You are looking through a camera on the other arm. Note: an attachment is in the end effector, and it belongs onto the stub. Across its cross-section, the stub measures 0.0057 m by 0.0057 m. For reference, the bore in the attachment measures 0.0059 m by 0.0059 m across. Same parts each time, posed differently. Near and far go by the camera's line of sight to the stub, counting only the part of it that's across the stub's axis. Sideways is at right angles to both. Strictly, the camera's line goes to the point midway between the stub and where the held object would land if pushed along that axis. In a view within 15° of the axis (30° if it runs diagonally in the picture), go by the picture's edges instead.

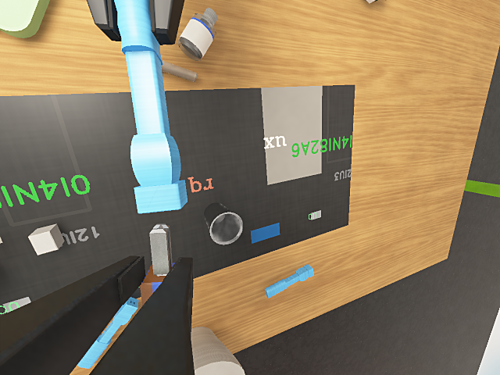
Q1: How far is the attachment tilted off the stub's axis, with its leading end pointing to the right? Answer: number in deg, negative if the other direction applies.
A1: 3

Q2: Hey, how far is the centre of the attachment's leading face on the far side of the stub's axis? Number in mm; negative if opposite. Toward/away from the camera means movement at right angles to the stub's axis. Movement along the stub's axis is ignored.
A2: 2.0

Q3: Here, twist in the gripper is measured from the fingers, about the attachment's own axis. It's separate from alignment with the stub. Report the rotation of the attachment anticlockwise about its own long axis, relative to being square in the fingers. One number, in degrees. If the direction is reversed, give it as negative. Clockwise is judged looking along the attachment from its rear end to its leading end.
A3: 0

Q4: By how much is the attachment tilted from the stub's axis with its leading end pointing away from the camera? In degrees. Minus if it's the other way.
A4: -8

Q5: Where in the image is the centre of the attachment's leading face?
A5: (165, 207)

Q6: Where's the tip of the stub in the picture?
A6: (159, 226)

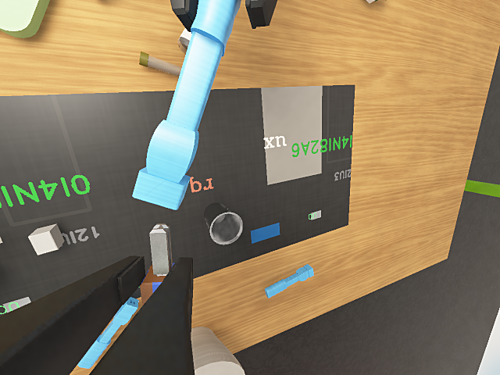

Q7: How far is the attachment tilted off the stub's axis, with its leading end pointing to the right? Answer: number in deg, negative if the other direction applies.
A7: -19

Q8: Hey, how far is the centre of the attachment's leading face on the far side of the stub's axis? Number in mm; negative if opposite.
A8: -1.0

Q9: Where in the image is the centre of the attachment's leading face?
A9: (160, 197)

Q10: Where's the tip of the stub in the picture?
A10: (159, 226)

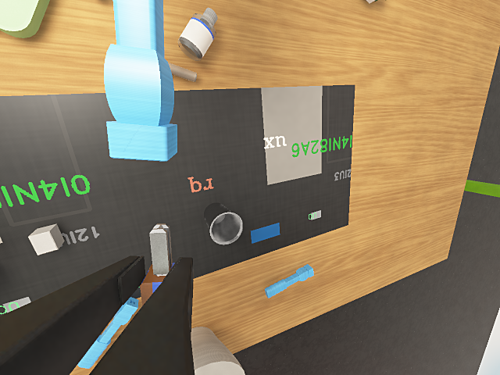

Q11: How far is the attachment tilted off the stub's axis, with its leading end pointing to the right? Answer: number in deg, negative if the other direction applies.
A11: -2

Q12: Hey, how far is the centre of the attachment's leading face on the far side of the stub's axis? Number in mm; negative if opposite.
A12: -10.5

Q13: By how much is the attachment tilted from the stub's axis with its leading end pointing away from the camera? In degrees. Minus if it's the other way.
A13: 5

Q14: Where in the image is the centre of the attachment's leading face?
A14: (147, 154)

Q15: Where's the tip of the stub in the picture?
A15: (159, 226)
